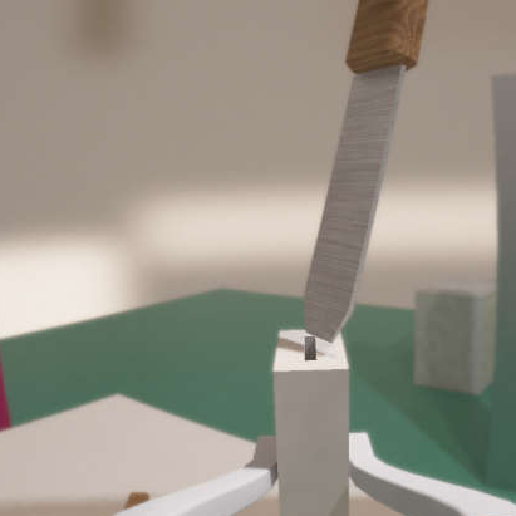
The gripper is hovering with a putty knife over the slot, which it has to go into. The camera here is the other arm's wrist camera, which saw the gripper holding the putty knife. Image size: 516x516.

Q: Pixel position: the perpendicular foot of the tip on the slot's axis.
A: [309, 335]
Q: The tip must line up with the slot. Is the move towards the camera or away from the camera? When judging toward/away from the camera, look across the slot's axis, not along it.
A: Away
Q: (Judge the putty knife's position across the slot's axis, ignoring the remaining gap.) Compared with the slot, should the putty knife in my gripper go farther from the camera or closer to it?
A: It should go farther from the camera.
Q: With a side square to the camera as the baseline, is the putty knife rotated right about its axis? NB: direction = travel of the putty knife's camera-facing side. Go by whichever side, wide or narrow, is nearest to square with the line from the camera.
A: Yes
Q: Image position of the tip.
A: [318, 337]
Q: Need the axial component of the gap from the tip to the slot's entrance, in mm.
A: 2.8 mm
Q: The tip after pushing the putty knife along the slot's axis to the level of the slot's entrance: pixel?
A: [319, 349]
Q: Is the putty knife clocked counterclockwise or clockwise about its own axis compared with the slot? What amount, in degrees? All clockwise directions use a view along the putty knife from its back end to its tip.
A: Counterclockwise, 32°
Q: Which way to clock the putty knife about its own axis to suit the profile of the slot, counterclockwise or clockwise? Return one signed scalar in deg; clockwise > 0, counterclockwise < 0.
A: 32
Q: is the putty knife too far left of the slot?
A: no
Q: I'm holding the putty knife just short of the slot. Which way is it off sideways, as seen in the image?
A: Right.
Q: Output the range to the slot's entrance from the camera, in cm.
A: 13.3 cm
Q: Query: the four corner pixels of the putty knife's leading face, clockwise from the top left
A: [305, 332], [308, 332], [332, 343], [330, 342]
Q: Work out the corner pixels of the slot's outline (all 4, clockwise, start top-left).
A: [304, 336], [315, 336], [316, 360], [304, 360]
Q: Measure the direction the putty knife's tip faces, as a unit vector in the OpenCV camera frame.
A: [-0.23, 0.97, -0.04]
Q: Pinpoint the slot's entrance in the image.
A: [310, 347]
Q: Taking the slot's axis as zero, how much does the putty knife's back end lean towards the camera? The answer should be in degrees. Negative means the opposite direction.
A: -8
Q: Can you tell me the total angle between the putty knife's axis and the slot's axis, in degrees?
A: 17°
